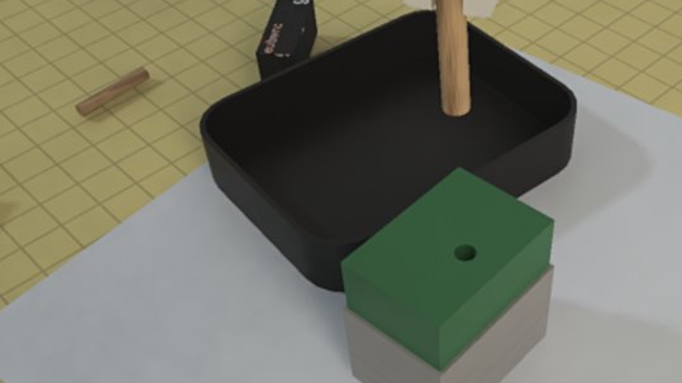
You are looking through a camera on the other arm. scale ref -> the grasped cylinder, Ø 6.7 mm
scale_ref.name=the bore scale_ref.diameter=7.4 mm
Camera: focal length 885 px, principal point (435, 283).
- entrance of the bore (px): (465, 252)
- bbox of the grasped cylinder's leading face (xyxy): [442, 99, 470, 115]
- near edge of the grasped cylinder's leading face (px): (456, 115)
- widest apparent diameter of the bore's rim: 23 px
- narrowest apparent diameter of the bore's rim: 17 px
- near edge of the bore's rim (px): (465, 261)
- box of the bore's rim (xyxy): [453, 244, 476, 261]
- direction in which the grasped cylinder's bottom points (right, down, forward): [0.06, 0.67, 0.74]
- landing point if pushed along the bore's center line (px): (456, 301)
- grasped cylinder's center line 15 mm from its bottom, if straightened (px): (456, 54)

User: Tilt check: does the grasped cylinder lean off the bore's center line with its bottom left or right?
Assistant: right

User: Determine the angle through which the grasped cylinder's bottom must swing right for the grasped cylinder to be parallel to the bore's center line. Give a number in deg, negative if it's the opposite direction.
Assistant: -2

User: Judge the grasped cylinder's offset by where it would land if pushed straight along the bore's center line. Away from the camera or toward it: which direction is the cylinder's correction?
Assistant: Away from the camera.
